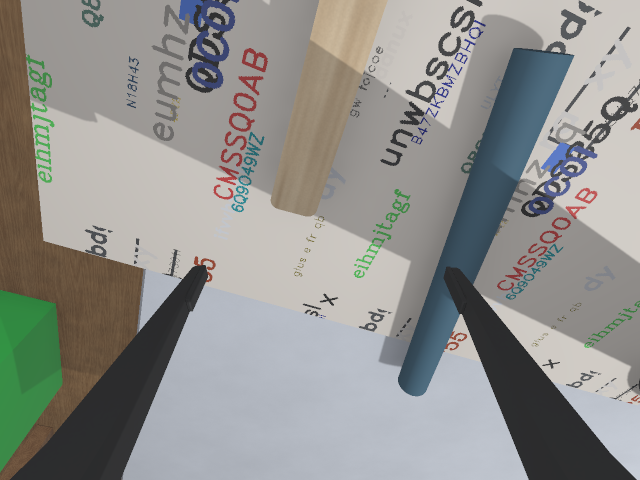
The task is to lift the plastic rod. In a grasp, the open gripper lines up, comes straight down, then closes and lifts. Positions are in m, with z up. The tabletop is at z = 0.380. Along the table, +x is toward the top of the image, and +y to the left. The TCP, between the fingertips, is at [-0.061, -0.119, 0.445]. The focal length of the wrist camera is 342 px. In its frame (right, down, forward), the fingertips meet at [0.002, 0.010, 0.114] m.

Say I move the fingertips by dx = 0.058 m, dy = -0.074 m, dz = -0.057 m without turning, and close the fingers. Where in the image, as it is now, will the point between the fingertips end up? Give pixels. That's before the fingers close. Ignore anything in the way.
[525, 56]

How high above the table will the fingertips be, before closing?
0.007 m

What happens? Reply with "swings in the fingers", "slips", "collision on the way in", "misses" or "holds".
holds

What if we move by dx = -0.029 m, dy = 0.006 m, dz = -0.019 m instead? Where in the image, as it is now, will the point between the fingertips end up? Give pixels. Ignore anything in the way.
[310, 295]

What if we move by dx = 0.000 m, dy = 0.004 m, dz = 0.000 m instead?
[312, 271]

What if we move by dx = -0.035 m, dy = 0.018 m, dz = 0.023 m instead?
[270, 396]
